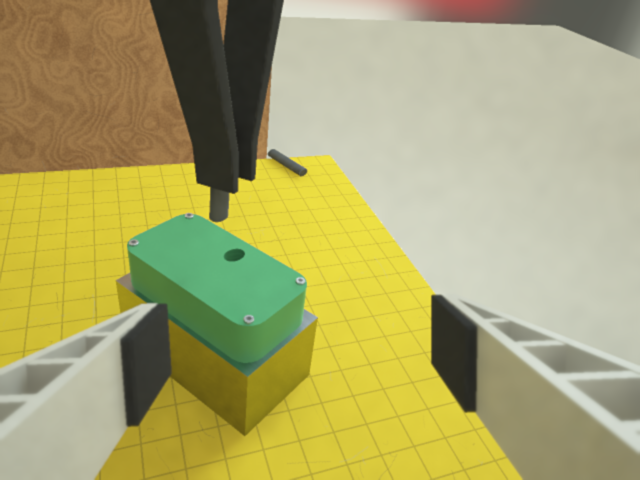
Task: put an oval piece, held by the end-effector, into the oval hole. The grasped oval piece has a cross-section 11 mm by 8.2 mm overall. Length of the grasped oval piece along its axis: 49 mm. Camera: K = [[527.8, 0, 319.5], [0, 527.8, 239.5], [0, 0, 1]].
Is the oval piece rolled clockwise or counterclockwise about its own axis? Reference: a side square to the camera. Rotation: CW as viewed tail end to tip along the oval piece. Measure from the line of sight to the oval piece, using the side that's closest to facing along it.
clockwise
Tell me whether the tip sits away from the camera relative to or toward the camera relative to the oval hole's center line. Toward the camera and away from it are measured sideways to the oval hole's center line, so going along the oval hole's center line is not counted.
toward
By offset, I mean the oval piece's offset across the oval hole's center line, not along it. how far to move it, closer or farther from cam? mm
farther, 9.1 mm
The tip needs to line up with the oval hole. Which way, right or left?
right
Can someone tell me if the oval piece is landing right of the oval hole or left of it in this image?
It's landing left of it.
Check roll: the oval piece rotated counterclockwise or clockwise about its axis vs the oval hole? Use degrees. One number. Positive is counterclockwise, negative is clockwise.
13
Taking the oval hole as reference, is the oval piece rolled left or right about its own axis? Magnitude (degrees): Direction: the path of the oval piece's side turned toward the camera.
13° right
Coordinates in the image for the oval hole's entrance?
[234, 255]
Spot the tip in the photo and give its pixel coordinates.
[218, 217]
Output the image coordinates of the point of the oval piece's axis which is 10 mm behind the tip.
[219, 199]
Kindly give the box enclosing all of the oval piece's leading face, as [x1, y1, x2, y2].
[210, 213, 226, 222]
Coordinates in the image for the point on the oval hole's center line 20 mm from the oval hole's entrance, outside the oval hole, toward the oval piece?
[235, 223]
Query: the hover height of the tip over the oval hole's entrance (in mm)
29.6
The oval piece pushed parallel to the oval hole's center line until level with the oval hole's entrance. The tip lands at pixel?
[218, 265]
